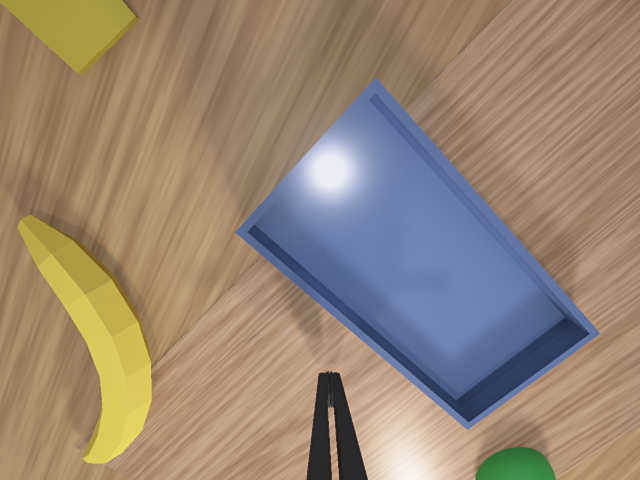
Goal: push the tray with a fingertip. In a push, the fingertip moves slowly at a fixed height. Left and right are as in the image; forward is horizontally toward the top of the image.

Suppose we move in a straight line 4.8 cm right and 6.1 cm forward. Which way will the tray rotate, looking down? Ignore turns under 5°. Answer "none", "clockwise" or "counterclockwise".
none
